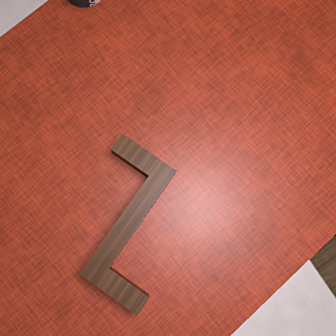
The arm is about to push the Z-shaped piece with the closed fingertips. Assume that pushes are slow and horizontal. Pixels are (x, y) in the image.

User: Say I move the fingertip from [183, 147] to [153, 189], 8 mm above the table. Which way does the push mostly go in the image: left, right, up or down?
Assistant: down

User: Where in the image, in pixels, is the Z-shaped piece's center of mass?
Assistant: [129, 221]

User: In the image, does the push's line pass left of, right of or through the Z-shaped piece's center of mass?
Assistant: Through it

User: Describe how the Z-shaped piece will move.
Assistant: It slides along with almost no turn.
